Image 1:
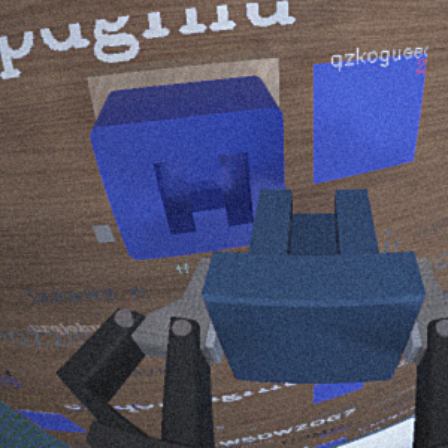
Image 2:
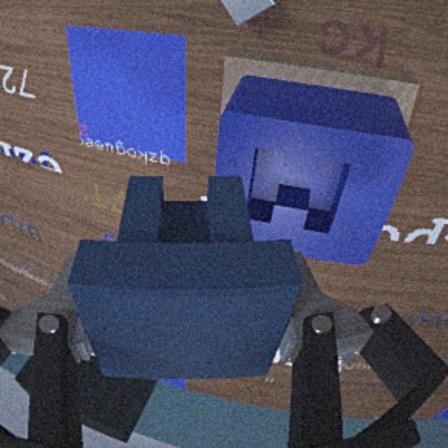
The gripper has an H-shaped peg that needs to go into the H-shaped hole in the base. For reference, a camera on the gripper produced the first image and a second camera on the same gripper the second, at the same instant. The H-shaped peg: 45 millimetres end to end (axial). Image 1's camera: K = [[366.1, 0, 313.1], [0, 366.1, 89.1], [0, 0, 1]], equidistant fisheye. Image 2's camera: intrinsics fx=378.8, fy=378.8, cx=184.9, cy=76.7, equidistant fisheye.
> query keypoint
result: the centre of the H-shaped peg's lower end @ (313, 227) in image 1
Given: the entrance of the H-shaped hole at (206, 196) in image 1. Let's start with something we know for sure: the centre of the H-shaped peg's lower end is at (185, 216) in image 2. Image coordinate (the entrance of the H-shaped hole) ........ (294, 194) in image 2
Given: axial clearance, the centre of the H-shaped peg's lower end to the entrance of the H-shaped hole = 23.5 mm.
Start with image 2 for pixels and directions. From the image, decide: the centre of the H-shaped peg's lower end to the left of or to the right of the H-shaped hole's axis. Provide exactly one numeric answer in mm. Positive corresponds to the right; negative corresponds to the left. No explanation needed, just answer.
-31.7

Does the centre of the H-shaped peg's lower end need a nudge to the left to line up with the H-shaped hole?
No

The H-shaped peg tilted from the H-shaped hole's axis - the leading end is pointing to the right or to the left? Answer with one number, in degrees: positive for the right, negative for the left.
-19

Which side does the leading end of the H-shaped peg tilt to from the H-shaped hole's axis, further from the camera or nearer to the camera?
Further

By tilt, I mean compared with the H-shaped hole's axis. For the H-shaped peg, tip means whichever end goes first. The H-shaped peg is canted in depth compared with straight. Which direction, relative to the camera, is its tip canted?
Away from the camera
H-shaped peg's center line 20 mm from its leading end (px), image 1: (313, 276)
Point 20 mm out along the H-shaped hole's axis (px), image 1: (212, 234)
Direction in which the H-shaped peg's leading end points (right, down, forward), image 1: [0.00, -0.38, 0.92]
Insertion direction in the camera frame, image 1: [-0.33, -0.35, 0.88]
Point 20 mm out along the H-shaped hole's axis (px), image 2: (288, 234)
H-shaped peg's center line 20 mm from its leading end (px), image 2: (185, 266)
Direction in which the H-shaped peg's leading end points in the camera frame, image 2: [0.00, -0.38, 0.92]
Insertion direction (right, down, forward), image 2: [0.33, -0.37, 0.87]
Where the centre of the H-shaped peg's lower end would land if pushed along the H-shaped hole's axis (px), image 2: (207, 173)
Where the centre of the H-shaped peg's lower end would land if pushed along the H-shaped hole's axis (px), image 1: (292, 186)

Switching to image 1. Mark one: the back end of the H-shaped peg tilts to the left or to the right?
left
